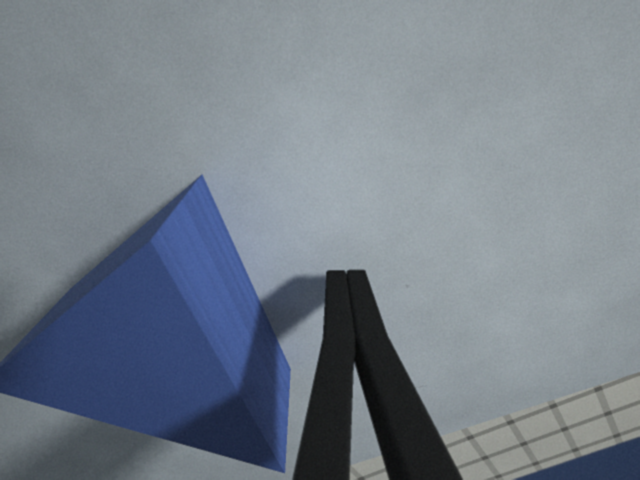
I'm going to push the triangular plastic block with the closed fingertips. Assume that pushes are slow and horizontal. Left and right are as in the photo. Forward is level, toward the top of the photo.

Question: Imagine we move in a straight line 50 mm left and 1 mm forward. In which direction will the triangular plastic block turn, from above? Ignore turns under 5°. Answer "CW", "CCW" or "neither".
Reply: CCW
